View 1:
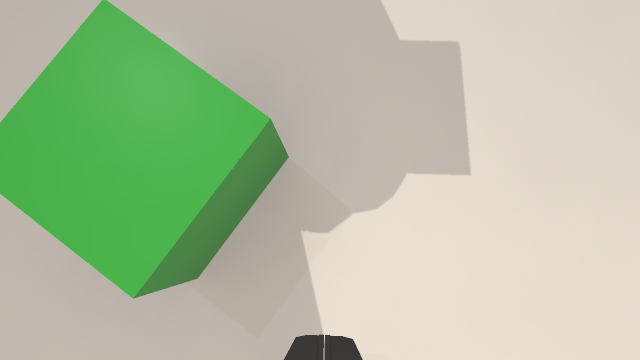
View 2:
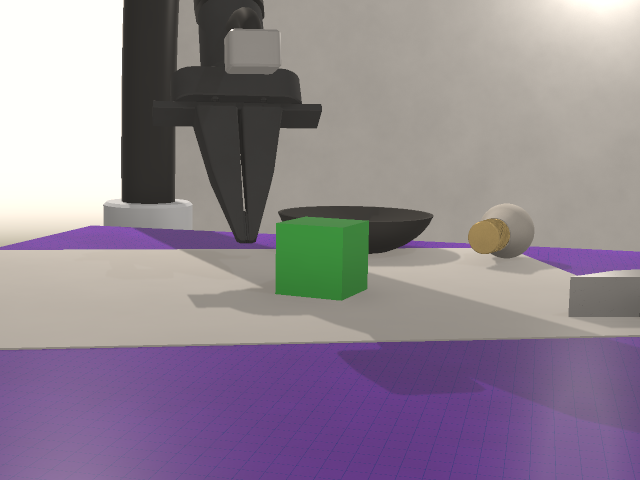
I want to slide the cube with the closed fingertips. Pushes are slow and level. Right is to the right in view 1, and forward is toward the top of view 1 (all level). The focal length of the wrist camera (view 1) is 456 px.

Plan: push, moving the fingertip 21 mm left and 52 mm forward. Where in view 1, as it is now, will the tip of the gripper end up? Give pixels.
(239, 120)

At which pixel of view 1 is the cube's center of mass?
(158, 160)

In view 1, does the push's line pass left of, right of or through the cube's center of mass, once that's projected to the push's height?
Right of it

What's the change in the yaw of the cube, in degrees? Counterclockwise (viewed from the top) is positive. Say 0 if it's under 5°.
22
